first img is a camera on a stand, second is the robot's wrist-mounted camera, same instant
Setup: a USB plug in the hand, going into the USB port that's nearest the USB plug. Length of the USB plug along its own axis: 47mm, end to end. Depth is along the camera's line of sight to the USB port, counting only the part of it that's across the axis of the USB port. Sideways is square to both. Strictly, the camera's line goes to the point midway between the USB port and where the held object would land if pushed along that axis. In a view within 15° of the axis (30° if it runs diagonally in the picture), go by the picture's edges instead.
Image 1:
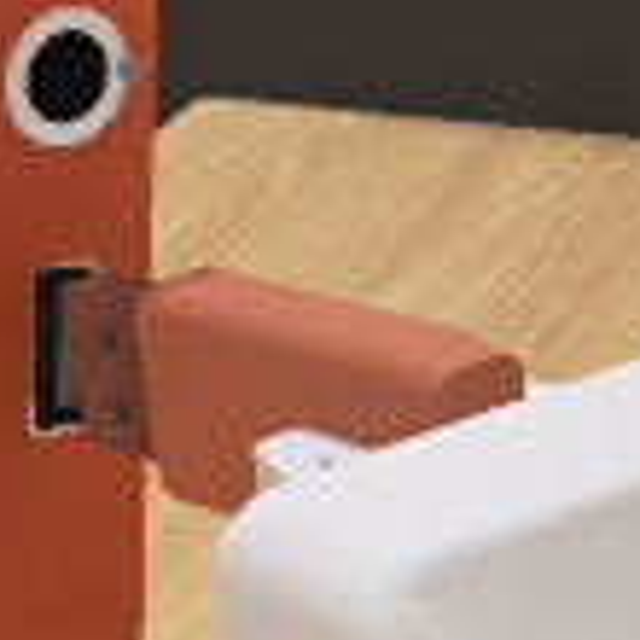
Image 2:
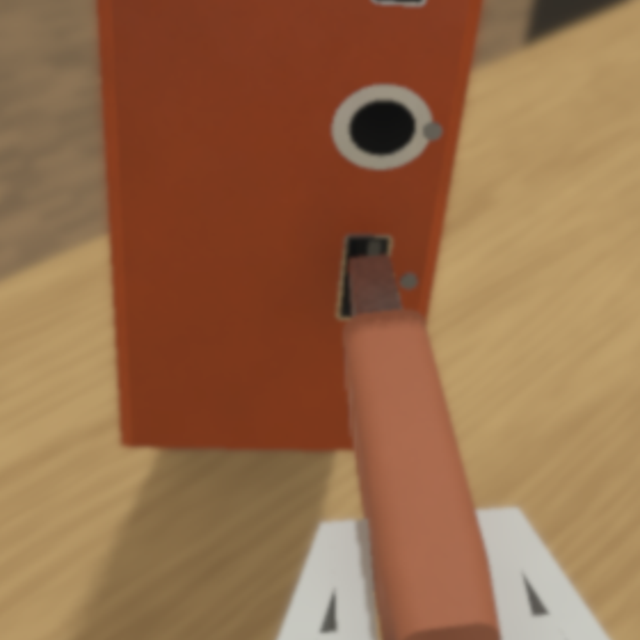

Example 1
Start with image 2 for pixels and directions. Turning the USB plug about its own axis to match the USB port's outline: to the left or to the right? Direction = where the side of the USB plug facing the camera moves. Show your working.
Across its tip, its midline runs from [351, 302] to [391, 297]
Matched to the USB port, that would run from [351, 299] to [391, 300]
So it's rolled about 8° to the left
Final answer: Right

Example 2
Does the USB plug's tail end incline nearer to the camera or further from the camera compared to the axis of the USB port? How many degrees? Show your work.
If it were straight, the USB plug would be seen about 43° from end-on
It's seen about 37° from end-on
Its tail end leans 43 - 37 = 6° nearer to the camera, so its tip points further from the camera
Final answer: 6° nearer

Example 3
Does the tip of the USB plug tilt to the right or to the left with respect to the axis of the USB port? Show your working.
Tip at [371, 300]
30 mm back along its center line: [414, 510]
If it were straight, that would be at [396, 534]
The difference has a component of 19.8 px to the right
At about 11.6 px/mm, that's 19.8 / 11.6 = 1.7 mm
Its tail end leans asin(1.7 / 30) = 3° that way, so its tip points to the left
Final answer: Left

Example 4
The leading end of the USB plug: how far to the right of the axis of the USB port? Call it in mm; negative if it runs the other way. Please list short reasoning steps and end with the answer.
Tip at [371, 300], USB port at [363, 278]
Gap along the axis ≈ 4.0 mm
Pushed straight in, it lands at [368, 276]
Its miss has a component of 5.4 px to the right
Scale that way ≈ 8.81 px/mm
Offset = 5.4 / 8.81 = 0.6 mm
Final answer: 0.6
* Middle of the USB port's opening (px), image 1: [62, 347]
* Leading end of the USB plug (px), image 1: [97, 355]
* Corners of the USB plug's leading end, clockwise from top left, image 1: [58, 285], [110, 268], [135, 424], [84, 442]
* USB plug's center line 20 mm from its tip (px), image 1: [256, 400]
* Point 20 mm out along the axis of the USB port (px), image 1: [208, 421]
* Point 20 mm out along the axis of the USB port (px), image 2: [377, 413]
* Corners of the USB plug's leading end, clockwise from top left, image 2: [347, 257], [389, 252], [393, 340], [354, 344]
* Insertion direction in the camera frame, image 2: [-0.05, -0.57, 0.82]
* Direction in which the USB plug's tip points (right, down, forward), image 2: [-0.10, -0.49, 0.87]
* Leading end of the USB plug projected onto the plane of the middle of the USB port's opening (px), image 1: [69, 341]

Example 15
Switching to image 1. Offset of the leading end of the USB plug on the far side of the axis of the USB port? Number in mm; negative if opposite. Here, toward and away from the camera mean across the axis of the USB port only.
0.3

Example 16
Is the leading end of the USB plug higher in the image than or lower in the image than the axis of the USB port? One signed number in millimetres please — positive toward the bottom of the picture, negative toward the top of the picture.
-0.6
